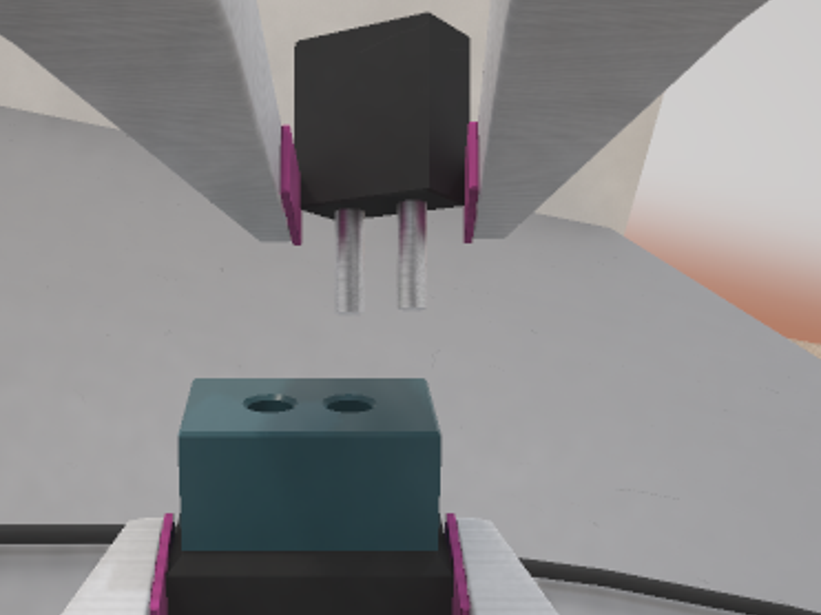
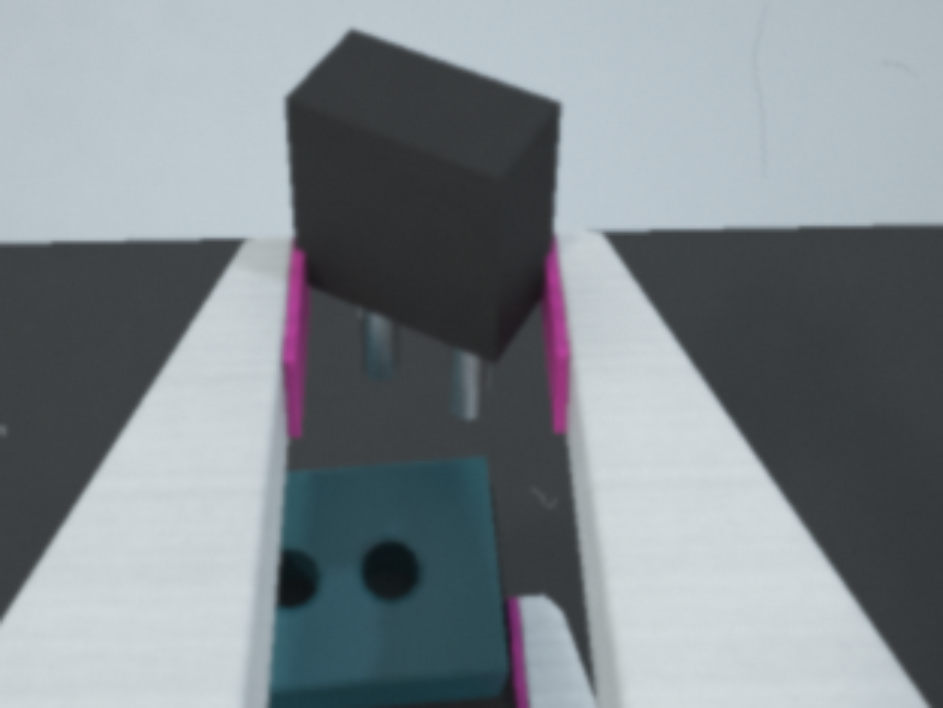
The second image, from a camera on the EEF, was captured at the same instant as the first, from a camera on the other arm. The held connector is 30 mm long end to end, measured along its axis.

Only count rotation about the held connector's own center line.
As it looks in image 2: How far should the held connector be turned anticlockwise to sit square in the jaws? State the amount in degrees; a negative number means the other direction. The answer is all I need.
30
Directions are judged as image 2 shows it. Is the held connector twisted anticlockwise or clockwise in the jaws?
clockwise
